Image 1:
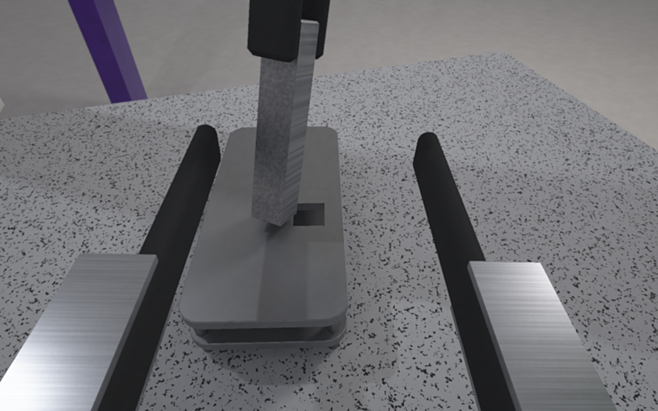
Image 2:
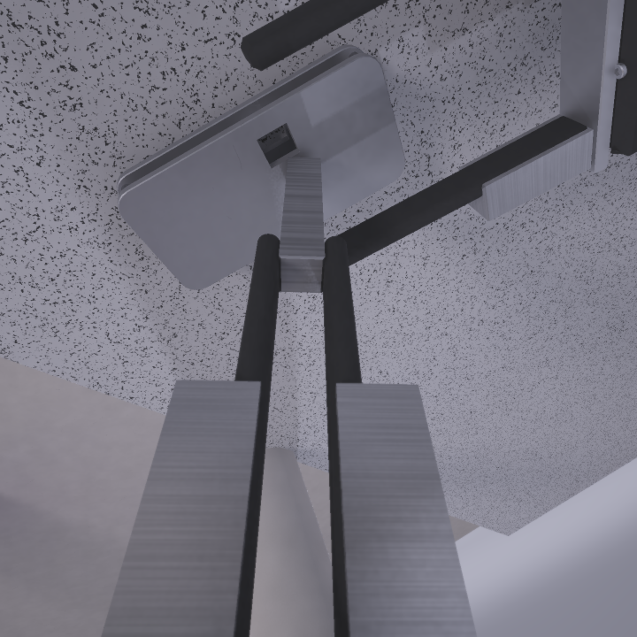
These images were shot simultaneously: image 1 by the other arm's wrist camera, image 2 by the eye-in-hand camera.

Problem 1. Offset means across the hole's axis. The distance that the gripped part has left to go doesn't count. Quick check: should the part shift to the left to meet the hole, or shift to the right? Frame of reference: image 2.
It should shift to the left.
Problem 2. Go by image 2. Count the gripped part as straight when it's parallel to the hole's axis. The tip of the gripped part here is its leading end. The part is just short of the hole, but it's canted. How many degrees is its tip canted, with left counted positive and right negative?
-18.7°
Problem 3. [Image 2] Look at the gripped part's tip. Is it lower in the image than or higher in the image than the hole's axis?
Lower
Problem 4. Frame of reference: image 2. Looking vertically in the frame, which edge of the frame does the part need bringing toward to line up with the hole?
The top edge
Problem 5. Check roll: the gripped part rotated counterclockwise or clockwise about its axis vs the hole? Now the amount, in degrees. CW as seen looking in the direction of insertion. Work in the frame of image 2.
Clockwise, 25.2°
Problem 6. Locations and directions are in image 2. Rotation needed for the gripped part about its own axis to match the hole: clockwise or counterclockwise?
Counterclockwise
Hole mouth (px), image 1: (308, 214)
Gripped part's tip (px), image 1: (274, 215)
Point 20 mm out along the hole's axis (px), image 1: (306, 178)
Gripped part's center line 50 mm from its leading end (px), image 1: (285, 93)
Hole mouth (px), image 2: (278, 146)
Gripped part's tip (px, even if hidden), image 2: (304, 172)
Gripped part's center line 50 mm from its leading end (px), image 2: (302, 233)
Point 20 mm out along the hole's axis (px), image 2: (293, 166)
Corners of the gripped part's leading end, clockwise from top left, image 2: (289, 157), (319, 158), (317, 186), (289, 185)
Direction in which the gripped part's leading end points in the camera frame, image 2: [-0.01, -0.66, 0.75]
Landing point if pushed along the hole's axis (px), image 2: (301, 168)
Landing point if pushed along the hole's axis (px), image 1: (275, 222)
